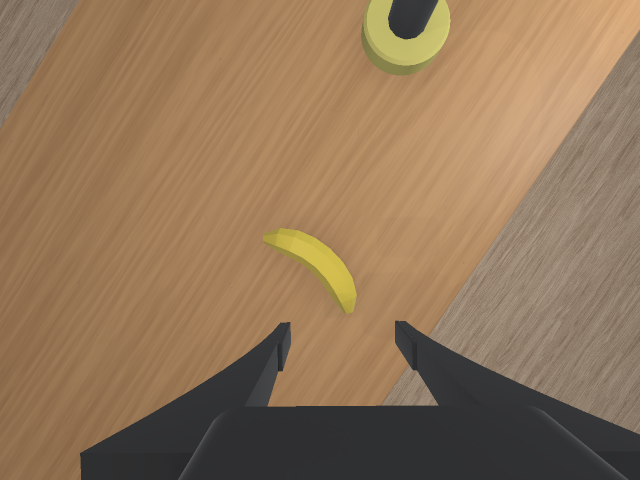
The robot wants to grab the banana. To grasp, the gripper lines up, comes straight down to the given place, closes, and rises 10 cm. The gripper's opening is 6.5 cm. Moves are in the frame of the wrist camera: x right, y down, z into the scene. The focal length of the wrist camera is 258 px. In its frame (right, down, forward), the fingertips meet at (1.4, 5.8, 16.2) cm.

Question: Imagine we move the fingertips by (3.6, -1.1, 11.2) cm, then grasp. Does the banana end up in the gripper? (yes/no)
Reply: no

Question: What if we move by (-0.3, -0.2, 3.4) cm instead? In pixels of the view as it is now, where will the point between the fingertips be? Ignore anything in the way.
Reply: (334, 313)

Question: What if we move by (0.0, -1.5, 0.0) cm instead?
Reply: (342, 308)

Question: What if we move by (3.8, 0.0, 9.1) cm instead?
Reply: (373, 299)

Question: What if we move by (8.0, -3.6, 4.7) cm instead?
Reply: (436, 267)

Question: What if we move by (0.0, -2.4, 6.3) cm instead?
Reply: (336, 279)

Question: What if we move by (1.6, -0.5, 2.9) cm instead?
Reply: (360, 311)

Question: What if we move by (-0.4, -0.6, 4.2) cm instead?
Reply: (332, 306)

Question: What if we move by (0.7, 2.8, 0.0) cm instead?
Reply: (354, 377)
